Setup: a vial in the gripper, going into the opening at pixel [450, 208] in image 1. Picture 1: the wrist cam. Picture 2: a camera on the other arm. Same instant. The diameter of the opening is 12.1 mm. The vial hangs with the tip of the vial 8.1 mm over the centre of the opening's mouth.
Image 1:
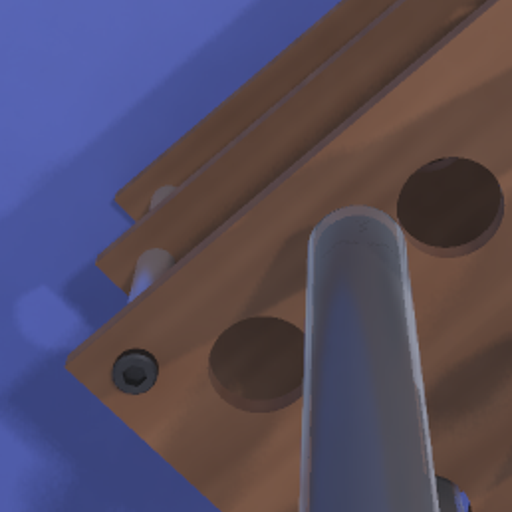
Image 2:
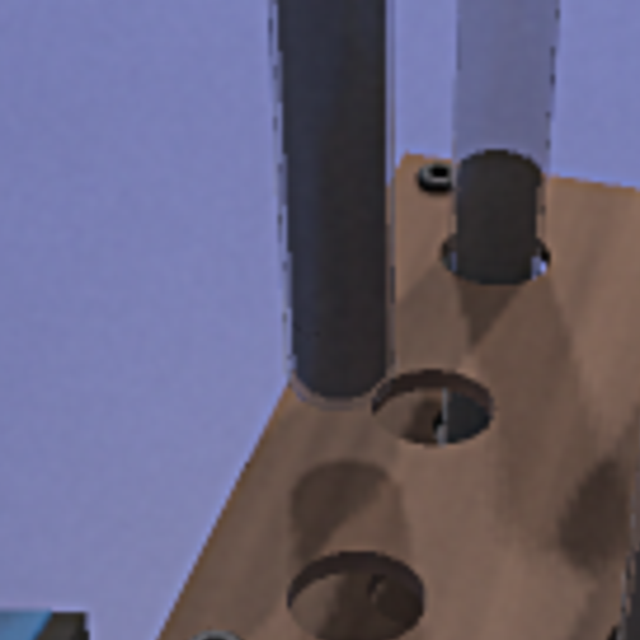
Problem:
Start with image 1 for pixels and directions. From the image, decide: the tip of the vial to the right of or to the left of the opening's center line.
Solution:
left
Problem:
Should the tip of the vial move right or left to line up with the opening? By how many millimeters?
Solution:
right, 10.7 mm
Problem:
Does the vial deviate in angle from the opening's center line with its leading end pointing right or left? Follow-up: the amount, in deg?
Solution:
right, 2°
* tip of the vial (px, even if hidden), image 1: [356, 246]
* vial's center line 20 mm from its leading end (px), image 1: [361, 351]
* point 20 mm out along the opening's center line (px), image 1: [477, 295]
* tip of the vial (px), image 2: [341, 379]
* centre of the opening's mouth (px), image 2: [433, 406]
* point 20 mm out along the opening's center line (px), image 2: [440, 236]
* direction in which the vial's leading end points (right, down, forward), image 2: [-0.03, 0.78, 0.62]
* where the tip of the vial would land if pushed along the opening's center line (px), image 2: [341, 446]
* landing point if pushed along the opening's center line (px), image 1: [352, 213]
